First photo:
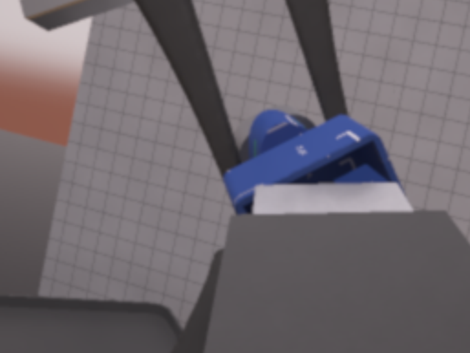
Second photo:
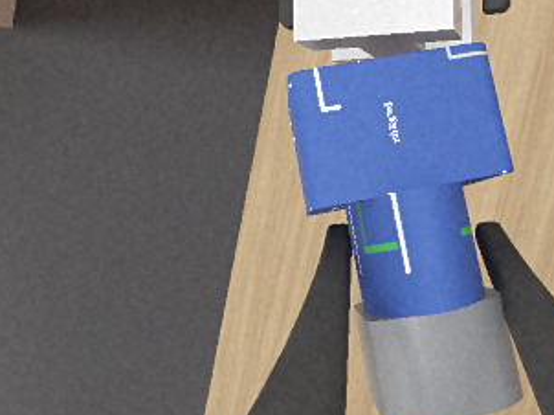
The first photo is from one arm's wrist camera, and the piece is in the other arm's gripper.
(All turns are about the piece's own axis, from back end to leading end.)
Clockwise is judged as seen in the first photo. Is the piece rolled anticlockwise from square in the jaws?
yes
